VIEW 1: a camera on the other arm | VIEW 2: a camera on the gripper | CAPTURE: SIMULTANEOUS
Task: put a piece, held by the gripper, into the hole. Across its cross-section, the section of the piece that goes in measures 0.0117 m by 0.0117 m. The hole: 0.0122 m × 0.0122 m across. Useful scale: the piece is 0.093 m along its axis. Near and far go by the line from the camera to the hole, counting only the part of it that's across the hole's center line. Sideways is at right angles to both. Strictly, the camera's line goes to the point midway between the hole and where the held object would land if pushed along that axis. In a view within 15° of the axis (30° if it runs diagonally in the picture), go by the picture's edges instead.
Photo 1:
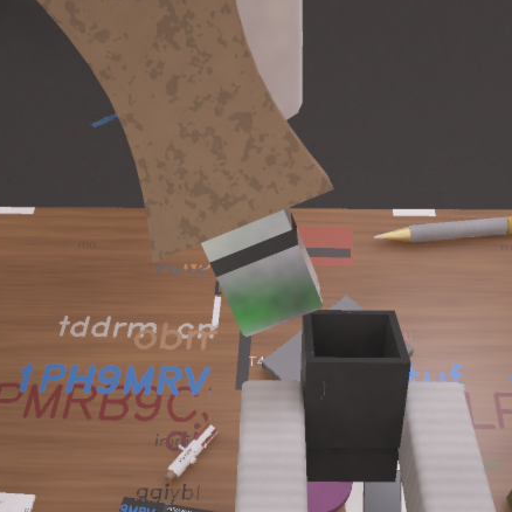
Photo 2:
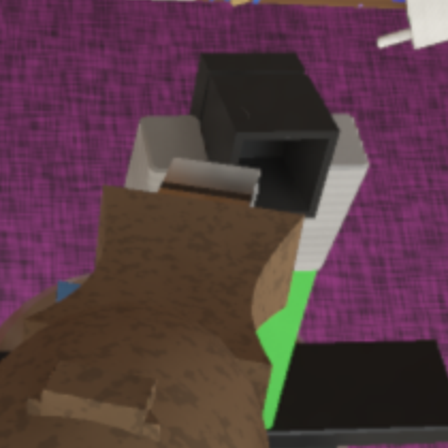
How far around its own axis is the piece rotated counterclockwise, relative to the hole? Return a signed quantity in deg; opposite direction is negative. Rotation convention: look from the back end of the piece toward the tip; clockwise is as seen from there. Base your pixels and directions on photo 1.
2
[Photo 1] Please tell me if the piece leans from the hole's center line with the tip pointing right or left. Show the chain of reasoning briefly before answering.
Tip at (283, 309)
30 mm back along its center line: (198, 110)
If it were straight, that would be at (287, 97)
The difference has a component of 93.4 px left
At about 7.8 px/mm, that's 93.4 / 7.8 = 12.0 mm
Its back end leans asin(12.0 / 30) = 24° that way, so its tip points right
Answer: right
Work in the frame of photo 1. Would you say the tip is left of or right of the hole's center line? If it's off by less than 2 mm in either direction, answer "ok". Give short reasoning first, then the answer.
Tip at (283, 309), hole at (353, 334)
Gap along the axis ≈ 4.8 mm
Pushed straight in, it lands at (283, 336)
Its miss has a component of 69.7 px left
Scale that way ≈ 6.72 px/mm
Offset = 69.7 / 6.72 = 10.4 mm
Answer: left
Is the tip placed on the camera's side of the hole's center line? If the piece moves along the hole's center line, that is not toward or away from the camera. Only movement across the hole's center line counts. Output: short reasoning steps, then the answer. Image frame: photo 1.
Photo 1: tip at (283, 309), hole at (353, 334)
Photo 2: tip at (211, 201), hole at (277, 176)
Let g be the gap along the axis, d the offset away from photo 1's camera, and s the offset to the right in photo 1
s ≈ -10.4 mm
In photo 1 it looks 2.9 mm out along the axis: 0.85 g + 0.53 d + 0.03 s = 2.9
In photo 2 it looks -0.9 mm out along the axis: 0.62 g - 0.63 d + 0.47 s = -0.9
Solving: g = 4.8 mm, d = -1.6 mm
Answer: yes
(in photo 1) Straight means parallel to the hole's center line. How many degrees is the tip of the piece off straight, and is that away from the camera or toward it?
9°, toward the camera
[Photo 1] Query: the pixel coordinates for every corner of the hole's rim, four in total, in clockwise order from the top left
(310, 313), (388, 314), (400, 357), (314, 357)
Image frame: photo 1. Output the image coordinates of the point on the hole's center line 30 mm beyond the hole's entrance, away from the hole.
(368, 134)
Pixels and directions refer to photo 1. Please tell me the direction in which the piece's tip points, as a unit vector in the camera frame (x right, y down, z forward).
[0.38, 0.88, 0.29]
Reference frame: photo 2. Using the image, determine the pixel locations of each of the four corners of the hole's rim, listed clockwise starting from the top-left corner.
(243, 139), (329, 138), (309, 211), (227, 213)
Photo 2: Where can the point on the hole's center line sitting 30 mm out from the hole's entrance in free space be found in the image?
(341, 311)
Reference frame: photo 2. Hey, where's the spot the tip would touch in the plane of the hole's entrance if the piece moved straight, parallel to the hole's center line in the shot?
(203, 182)
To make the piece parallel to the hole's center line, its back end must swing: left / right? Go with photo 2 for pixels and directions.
right
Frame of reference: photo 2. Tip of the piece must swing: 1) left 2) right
1
